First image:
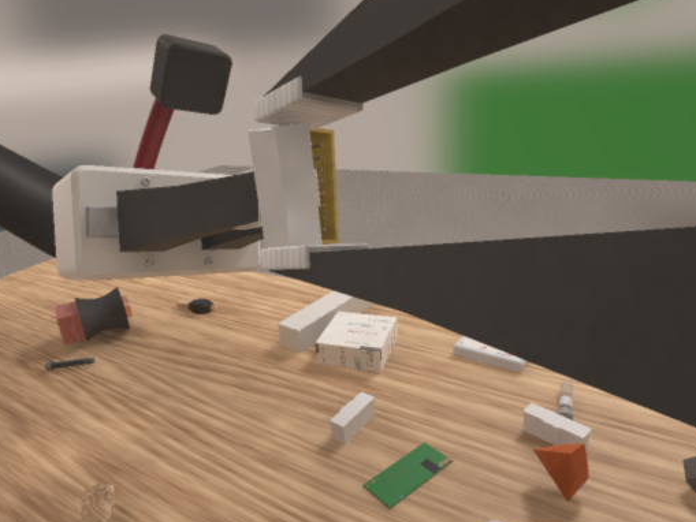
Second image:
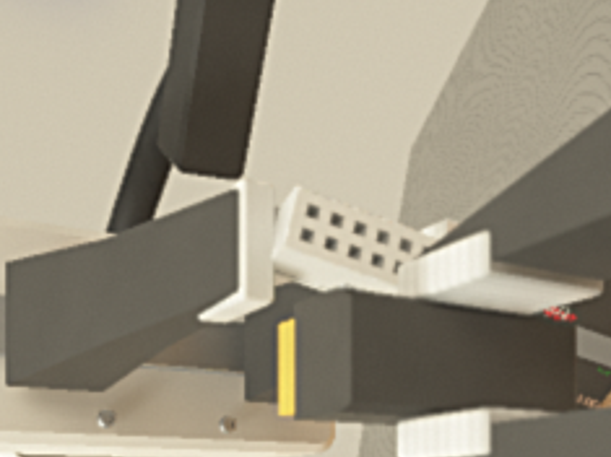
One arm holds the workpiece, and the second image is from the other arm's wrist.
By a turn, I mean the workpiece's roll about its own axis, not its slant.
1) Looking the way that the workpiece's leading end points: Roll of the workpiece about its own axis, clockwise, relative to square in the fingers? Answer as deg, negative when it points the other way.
-13
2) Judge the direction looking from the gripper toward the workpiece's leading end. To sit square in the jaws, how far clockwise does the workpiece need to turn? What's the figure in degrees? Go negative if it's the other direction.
13
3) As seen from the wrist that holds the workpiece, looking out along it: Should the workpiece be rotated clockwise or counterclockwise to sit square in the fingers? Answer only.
clockwise
